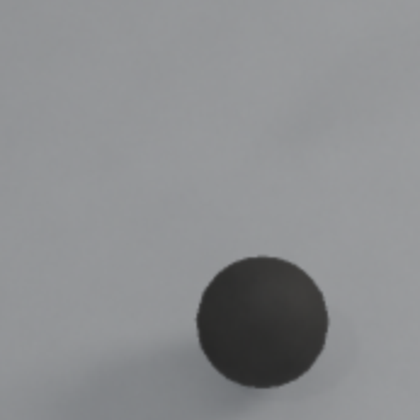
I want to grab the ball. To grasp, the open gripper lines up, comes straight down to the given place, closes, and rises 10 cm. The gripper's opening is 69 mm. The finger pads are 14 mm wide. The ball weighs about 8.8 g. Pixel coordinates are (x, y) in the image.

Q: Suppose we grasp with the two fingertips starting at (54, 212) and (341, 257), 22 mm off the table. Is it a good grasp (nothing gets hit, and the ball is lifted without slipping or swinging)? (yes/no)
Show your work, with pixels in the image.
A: Way in: clear.
The fingers overlap it by 4 mm from their tips.
They only catch its edge, so the first finger pushes it aside.
Answer: no
